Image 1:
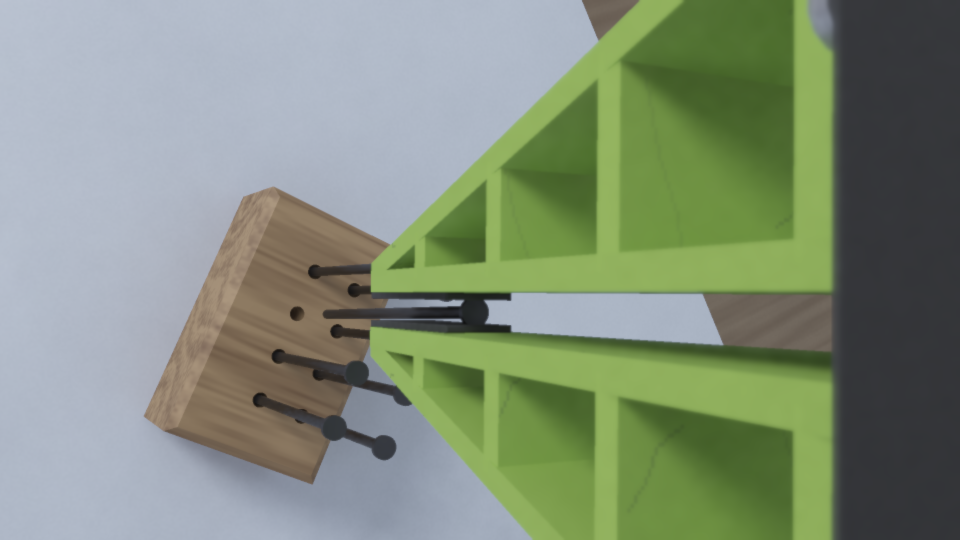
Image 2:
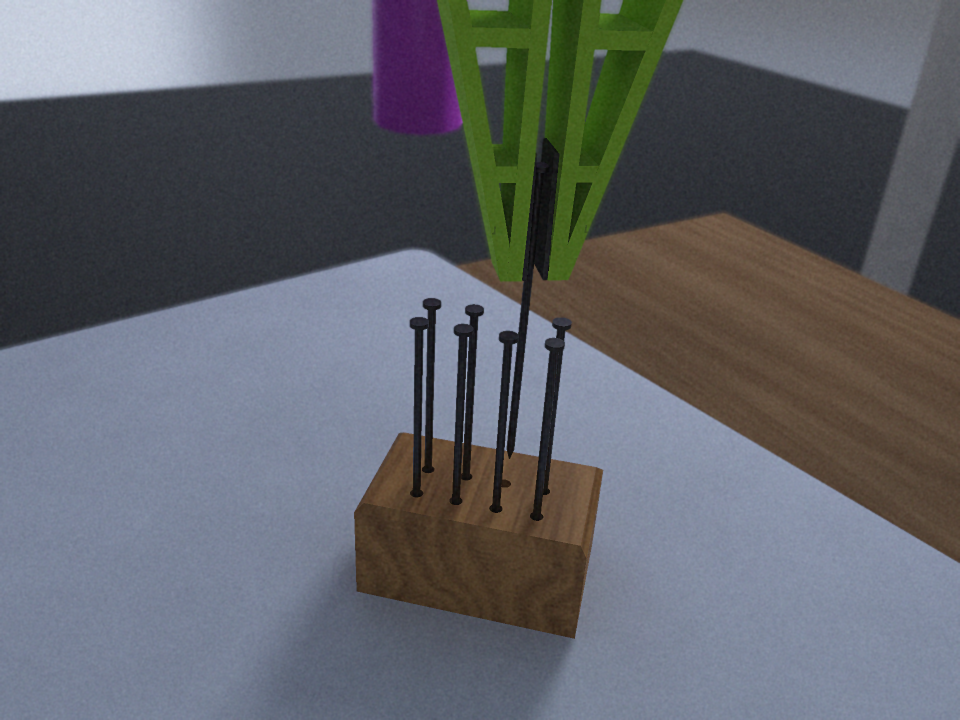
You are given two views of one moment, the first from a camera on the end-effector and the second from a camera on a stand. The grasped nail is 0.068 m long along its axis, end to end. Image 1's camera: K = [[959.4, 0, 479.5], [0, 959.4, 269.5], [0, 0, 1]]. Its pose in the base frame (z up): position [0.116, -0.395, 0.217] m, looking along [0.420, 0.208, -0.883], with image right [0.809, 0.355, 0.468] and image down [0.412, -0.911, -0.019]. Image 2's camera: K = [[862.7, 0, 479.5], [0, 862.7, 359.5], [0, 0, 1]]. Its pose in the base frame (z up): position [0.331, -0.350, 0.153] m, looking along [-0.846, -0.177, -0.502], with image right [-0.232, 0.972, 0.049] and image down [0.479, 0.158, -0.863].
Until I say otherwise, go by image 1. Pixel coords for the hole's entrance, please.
(297, 313)

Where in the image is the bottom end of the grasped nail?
(322, 314)

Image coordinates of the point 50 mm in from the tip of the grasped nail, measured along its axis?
(422, 313)

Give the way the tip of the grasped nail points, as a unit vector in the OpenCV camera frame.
[-0.45, 0.05, 0.89]

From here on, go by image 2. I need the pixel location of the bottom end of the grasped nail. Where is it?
(509, 458)

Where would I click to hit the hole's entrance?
(504, 483)

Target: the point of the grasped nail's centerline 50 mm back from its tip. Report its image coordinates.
(530, 253)

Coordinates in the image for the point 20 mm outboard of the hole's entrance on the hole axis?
(510, 412)

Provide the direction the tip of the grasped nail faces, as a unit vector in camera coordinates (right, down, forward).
[-0.07, 0.88, 0.48]

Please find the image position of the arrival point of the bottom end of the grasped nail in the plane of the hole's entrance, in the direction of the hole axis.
(506, 490)

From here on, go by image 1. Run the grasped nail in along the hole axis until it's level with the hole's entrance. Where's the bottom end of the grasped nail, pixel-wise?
(308, 313)

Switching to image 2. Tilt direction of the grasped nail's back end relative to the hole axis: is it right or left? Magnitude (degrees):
Right, 1°

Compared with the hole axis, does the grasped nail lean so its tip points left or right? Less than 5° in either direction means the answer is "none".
none

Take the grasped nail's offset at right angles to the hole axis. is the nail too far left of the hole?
no

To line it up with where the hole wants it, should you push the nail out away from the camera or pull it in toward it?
Push out

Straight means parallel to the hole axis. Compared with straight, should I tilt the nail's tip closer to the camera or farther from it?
Farther from the camera.

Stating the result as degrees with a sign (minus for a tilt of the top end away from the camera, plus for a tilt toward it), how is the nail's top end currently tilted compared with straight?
-2°
